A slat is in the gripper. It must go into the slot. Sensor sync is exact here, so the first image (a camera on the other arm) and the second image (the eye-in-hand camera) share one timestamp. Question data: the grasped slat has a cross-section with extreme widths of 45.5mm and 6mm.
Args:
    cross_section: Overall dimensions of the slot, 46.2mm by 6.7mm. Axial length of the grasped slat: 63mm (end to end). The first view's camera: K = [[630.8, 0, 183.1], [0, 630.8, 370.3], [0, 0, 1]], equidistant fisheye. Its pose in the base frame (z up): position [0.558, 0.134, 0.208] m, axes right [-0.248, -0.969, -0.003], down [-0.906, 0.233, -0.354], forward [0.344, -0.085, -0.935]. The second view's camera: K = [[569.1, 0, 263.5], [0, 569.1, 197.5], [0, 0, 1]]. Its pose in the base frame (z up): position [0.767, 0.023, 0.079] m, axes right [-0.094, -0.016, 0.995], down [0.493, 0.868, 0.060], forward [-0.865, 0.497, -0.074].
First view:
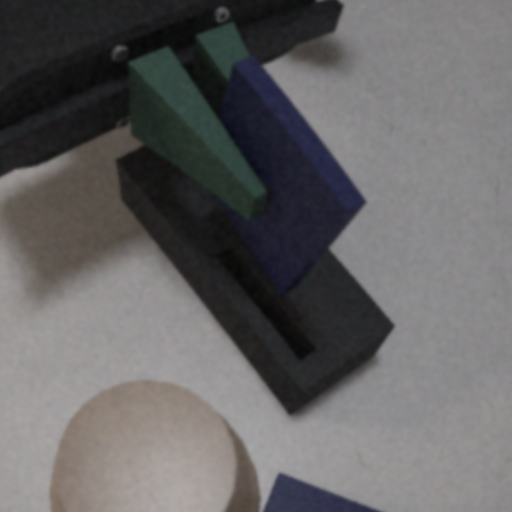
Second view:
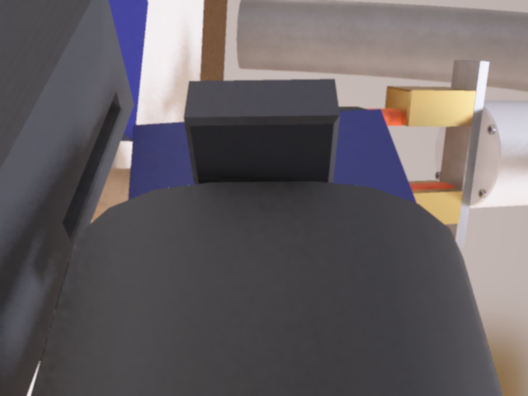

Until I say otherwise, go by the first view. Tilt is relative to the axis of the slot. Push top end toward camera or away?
away
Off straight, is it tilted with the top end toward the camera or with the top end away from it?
Top toward
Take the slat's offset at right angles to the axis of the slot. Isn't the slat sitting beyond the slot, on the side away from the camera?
Yes
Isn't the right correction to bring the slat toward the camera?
Yes
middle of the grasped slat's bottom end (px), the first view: (249, 232)
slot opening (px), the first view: (264, 299)
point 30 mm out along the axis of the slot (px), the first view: (276, 251)
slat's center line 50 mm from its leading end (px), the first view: (286, 154)
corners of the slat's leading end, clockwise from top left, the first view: (203, 180), (218, 173), (296, 286), (281, 295)
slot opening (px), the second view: (96, 158)
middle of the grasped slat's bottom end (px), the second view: (130, 201)
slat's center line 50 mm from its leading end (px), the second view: (349, 185)
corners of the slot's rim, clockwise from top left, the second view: (117, 89), (122, 108), (71, 240), (63, 222)
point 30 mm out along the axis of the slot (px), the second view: (214, 165)
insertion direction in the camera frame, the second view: [-1.00, -0.06, 0.07]
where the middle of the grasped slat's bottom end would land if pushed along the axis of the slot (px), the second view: (70, 197)
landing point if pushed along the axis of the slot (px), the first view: (245, 255)
